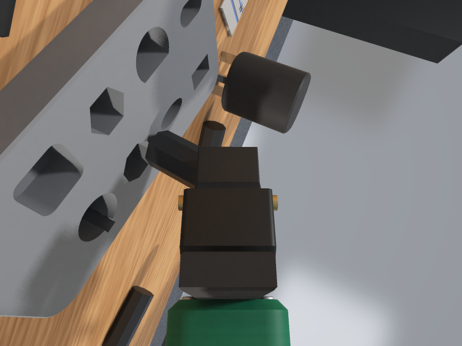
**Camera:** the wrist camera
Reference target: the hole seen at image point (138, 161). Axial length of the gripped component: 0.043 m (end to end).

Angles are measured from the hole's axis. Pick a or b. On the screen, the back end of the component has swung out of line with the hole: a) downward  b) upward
a
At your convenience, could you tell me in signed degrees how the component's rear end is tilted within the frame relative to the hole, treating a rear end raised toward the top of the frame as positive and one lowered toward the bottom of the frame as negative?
-4°
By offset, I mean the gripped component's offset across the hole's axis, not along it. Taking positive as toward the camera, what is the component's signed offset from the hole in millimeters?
-3.8 mm
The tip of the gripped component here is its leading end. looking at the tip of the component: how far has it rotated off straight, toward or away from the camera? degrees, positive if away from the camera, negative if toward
+6°
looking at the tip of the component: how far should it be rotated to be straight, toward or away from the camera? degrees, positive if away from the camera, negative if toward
-6°
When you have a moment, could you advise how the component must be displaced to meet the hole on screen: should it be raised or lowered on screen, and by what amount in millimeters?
Lowered, 8.9 mm
